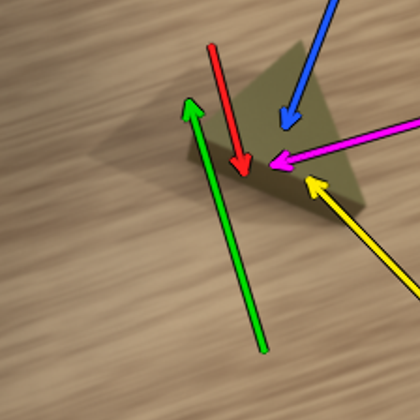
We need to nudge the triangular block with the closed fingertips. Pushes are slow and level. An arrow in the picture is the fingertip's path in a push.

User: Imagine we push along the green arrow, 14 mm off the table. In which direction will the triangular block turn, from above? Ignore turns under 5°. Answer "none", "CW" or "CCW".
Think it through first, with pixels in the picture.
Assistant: The push goes from (264, 350) to (188, 102).
In the picture, it goes mostly up.
The center of mass is at (278, 138).
The push's line passes left of the center of mass.
Pushing up, left of the center of mass, turns it clockwise.
Answer: CW
